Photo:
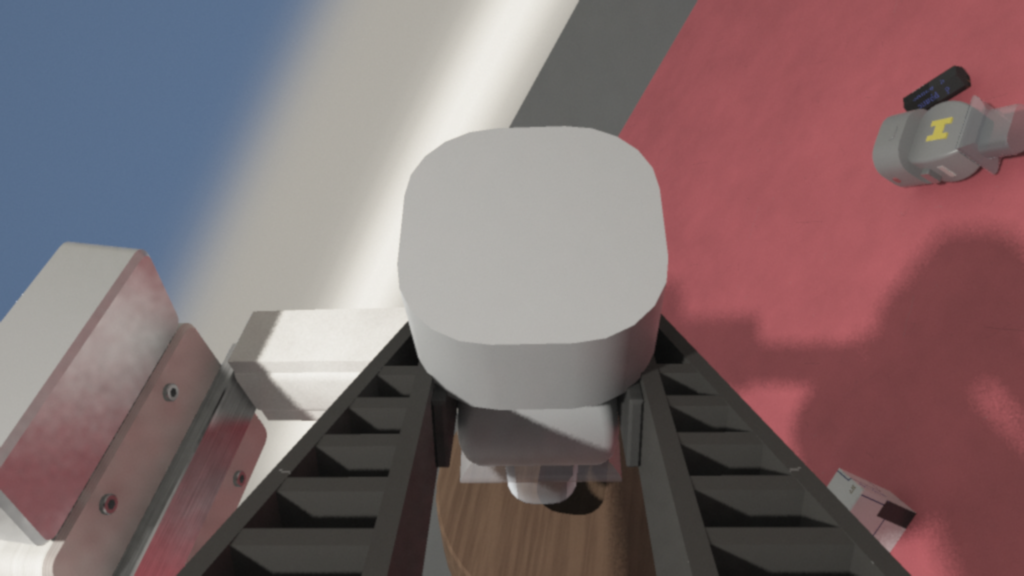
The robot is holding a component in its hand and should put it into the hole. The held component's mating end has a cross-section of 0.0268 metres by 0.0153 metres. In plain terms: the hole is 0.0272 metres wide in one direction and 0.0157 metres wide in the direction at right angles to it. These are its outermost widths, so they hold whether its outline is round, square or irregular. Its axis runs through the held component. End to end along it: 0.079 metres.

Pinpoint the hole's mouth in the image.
[574, 462]
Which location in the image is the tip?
[541, 448]
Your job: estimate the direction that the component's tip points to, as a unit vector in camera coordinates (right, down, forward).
[0.05, 0.57, 0.82]
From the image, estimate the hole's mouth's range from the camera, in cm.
20.3 cm
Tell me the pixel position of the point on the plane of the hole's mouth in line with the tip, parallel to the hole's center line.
[541, 472]
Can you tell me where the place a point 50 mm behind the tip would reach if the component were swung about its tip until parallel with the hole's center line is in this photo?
[541, 295]
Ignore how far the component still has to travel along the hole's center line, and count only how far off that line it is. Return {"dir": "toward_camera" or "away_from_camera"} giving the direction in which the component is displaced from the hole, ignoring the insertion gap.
{"dir": "toward_camera"}
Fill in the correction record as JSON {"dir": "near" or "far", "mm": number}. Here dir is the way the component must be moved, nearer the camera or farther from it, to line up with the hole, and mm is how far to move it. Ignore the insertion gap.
{"dir": "far", "mm": 3.0}
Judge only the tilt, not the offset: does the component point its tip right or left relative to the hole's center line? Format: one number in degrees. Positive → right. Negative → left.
1
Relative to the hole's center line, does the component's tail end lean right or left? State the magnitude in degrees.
Left, 1°
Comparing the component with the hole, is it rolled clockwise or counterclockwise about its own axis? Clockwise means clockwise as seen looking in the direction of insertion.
Counterclockwise
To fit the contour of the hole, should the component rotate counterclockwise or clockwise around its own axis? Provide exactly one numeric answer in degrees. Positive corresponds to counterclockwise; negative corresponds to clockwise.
-9
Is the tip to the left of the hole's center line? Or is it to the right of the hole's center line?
Left
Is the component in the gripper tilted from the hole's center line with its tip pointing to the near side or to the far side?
Far side
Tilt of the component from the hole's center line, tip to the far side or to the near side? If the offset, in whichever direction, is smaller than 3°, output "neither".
Far side
